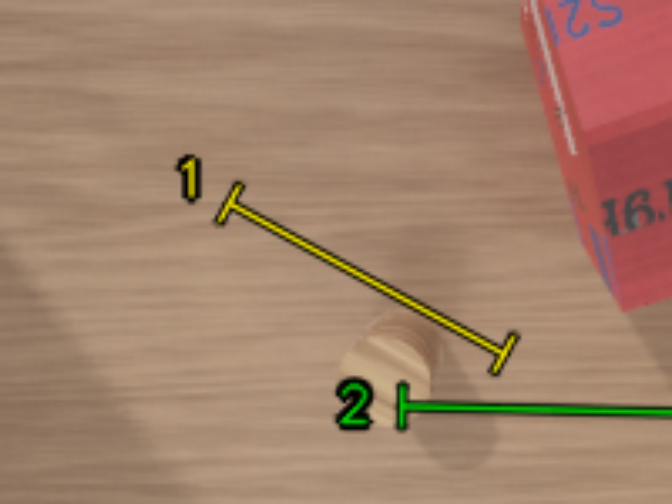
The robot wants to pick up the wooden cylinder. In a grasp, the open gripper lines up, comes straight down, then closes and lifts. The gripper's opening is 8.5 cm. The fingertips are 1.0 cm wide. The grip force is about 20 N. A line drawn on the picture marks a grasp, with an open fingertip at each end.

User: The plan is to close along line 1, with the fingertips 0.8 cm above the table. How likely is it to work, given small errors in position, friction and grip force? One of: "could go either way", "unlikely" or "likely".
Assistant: unlikely
